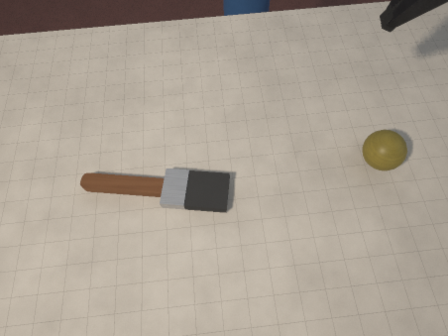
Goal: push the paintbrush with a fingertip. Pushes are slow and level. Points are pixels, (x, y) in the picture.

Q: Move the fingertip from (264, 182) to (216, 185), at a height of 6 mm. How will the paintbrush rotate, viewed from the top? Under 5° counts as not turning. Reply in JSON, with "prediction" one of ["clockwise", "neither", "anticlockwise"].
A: {"prediction": "neither"}
